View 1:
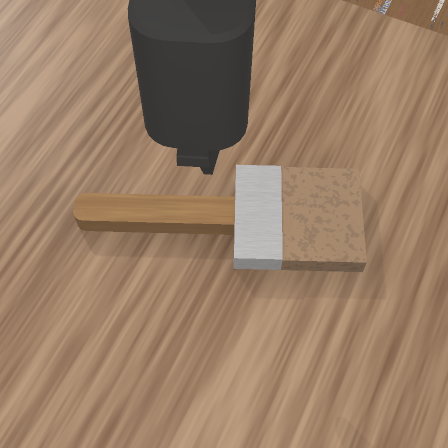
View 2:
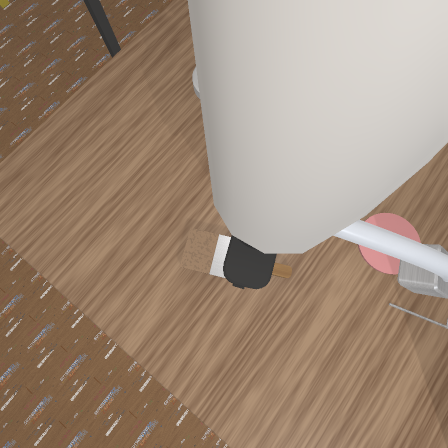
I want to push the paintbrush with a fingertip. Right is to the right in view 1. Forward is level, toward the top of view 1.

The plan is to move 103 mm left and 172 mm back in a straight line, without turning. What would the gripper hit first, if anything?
Nothing
